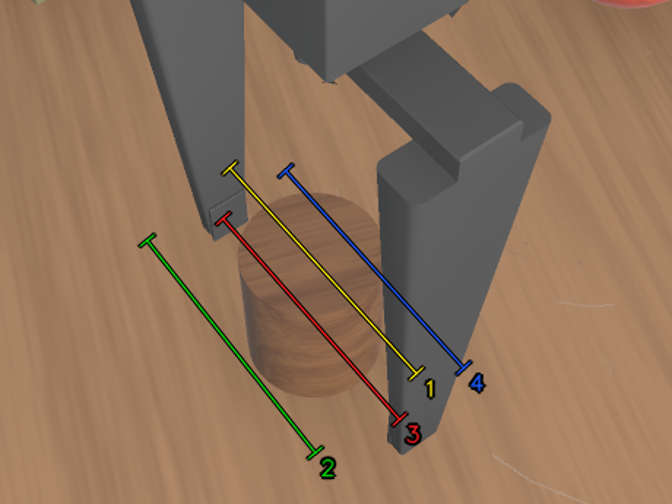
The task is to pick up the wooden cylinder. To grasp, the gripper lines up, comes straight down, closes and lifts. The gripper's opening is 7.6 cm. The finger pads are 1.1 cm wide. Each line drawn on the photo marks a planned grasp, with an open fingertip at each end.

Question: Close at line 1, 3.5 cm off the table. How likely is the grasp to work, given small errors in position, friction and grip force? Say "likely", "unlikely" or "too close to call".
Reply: likely
